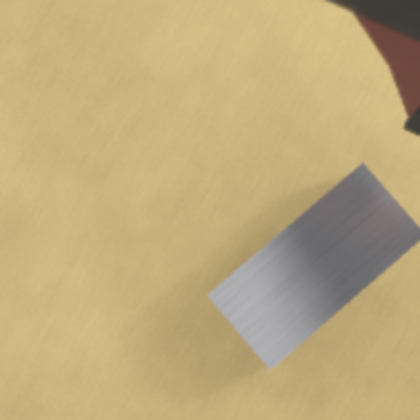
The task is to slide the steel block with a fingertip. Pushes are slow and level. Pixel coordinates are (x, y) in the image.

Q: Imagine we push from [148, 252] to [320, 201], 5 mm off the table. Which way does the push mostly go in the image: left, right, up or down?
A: right

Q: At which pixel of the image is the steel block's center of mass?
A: [315, 266]

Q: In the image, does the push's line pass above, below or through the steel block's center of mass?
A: Above it

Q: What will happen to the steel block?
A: It slides, and turns clockwise by about 10° (seen from above).
